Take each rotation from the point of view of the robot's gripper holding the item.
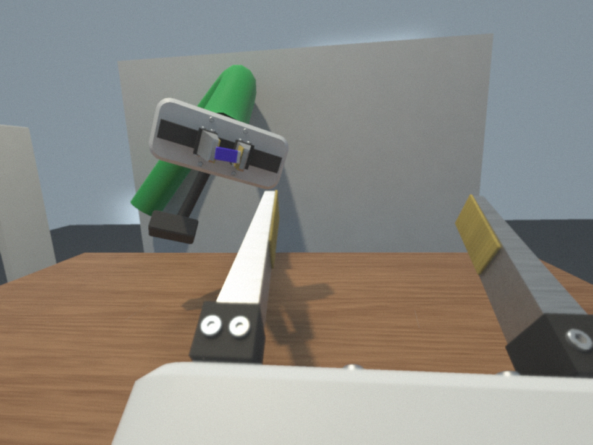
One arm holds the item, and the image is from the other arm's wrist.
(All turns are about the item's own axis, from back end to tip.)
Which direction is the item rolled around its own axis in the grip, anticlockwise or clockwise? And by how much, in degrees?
Clockwise, 7°
